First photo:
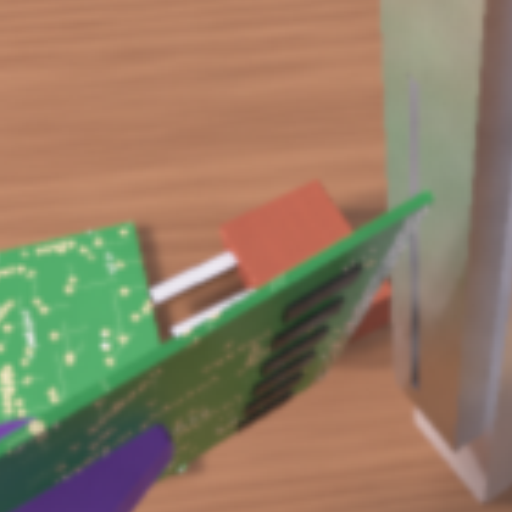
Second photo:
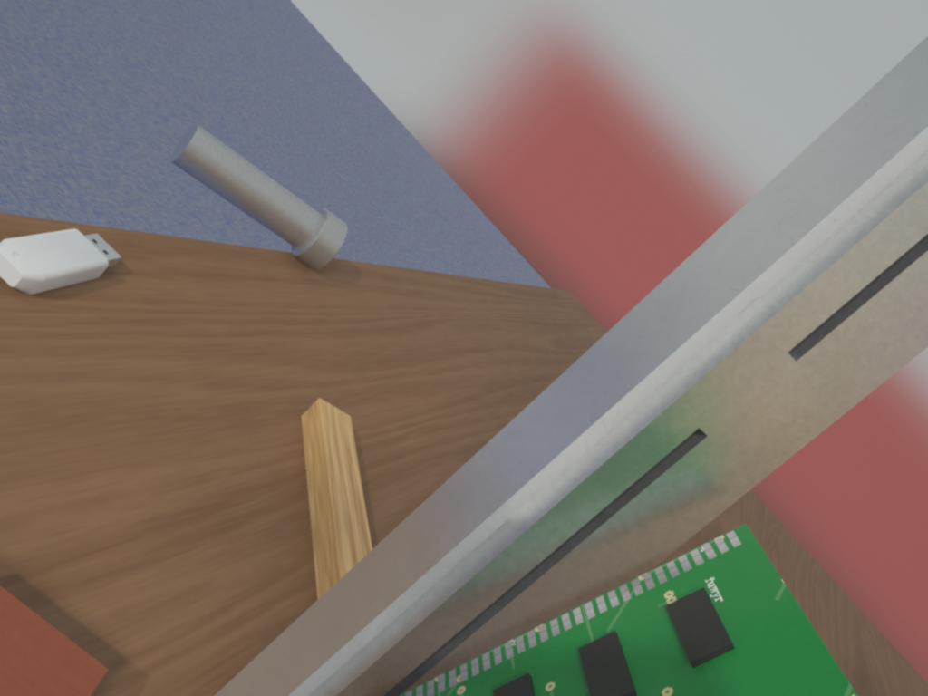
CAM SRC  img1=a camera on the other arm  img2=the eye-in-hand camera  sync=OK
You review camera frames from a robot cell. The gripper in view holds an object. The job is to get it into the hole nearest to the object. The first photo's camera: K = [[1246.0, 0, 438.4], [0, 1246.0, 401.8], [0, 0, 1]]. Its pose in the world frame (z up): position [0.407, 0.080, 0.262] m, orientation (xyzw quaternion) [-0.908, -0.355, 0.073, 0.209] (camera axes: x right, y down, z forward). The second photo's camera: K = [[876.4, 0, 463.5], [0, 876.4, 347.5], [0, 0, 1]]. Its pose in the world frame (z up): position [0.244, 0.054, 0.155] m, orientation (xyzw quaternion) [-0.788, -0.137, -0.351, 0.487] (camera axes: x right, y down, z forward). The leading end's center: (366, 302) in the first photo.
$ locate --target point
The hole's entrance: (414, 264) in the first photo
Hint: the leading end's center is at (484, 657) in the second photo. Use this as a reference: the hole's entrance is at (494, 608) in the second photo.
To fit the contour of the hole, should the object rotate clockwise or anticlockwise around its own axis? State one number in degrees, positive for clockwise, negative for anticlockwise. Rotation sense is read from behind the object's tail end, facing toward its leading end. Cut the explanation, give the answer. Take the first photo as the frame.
-17
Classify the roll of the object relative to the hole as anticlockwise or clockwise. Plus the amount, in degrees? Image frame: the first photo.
17 degrees clockwise
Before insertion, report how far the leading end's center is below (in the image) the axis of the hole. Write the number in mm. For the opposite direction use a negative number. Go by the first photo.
+1
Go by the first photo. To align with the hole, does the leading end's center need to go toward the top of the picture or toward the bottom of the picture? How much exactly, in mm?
1 mm up
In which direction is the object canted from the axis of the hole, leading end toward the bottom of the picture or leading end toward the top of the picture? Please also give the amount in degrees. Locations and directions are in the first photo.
1 degree down
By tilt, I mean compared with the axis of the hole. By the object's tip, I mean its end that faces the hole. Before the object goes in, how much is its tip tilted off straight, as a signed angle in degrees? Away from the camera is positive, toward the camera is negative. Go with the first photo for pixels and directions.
+3°
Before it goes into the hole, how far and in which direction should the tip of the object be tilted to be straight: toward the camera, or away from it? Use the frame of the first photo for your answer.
3° toward the camera
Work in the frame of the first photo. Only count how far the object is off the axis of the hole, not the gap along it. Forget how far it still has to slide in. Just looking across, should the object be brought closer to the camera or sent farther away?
closer
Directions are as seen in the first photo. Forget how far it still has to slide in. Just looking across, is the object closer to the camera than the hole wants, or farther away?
farther away
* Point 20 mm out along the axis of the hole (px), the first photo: (313, 328)
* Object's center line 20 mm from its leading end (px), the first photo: (264, 364)
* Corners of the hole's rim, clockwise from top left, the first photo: (408, 83), (417, 93), (417, 387), (411, 380)
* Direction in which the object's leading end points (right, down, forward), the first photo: [0.79, -0.52, 0.33]
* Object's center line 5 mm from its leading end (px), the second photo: (486, 679)
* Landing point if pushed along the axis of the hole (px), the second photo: (483, 616)
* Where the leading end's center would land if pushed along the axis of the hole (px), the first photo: (413, 272)
